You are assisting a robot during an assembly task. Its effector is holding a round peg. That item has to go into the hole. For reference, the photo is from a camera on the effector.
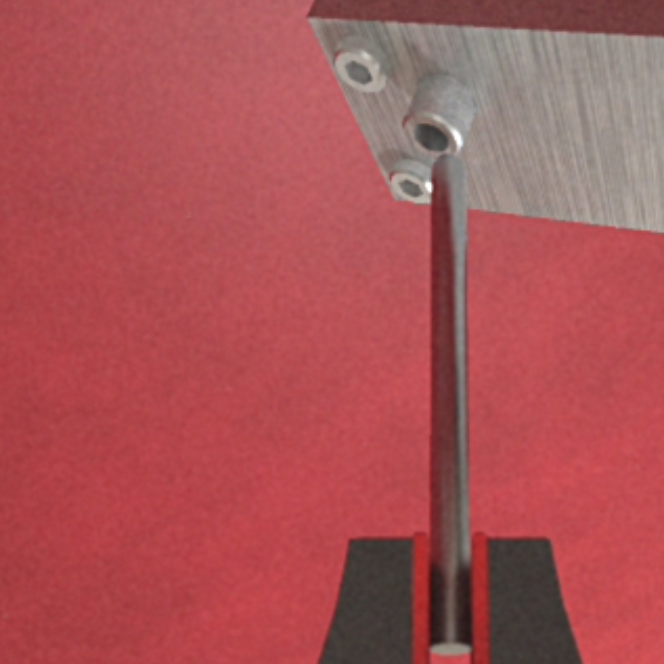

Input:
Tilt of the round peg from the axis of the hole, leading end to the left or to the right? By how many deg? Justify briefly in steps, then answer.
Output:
Leading end at (448, 158)
50 mm back along its center line: (449, 545)
If it were straight, that would be at (298, 536)
The difference has a component of 137.6 px to the right
At about 9.37 px/mm, that's 137.6 / 9.37 = 14.7 mm
Its rear end leans asin(14.7 / 50) = 17° that way, so its leading end points to the left
Answer: left, 17 deg
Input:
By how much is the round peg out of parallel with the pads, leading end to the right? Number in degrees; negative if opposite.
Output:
0
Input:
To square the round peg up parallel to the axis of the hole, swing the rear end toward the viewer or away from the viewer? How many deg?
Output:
away, 11 deg
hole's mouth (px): (430, 137)
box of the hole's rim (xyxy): [412, 123, 448, 151]
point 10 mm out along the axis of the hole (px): (402, 207)
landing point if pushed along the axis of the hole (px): (452, 147)
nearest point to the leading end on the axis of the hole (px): (426, 149)
